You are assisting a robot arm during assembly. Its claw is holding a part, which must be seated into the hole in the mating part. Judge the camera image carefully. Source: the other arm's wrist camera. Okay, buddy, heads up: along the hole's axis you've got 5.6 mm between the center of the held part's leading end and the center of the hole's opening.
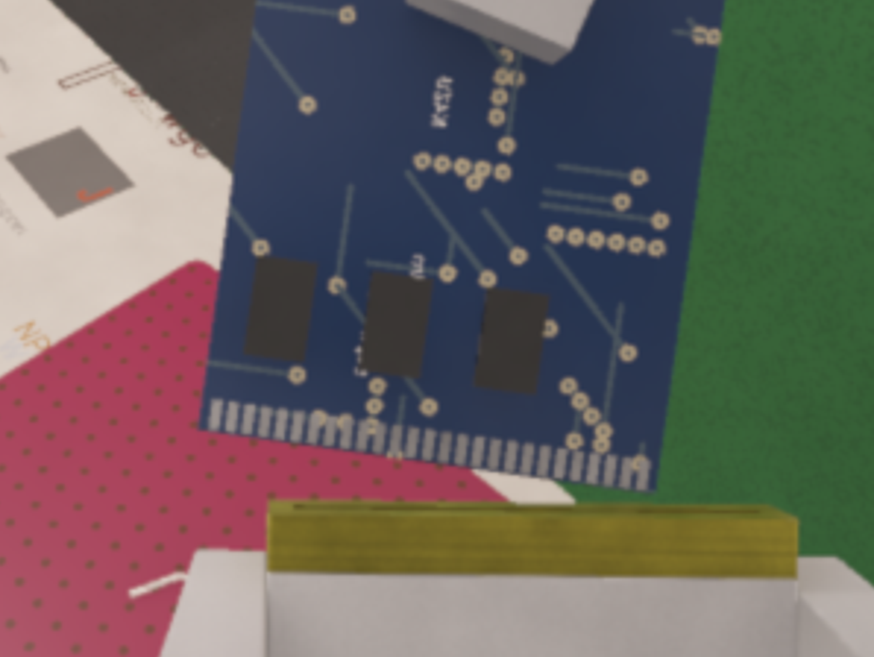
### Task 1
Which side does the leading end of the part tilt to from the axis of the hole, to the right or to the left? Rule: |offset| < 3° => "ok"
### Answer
left
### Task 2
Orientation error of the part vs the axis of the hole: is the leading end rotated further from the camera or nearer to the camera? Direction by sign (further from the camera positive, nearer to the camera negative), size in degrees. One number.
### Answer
-2.5
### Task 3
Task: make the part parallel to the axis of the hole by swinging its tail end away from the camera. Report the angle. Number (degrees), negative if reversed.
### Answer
-2.5
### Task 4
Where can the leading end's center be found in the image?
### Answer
(424, 461)
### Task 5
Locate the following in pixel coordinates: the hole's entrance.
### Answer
(525, 509)
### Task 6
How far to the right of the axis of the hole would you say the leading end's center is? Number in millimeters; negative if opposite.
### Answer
-12.0
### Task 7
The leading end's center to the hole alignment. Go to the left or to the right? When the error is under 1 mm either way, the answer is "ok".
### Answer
right
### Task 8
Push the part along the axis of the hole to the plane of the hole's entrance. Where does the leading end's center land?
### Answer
(423, 507)
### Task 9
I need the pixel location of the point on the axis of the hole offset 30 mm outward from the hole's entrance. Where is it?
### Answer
(528, 261)
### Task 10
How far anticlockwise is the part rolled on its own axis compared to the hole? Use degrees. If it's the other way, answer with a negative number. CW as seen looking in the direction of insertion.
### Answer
0.0
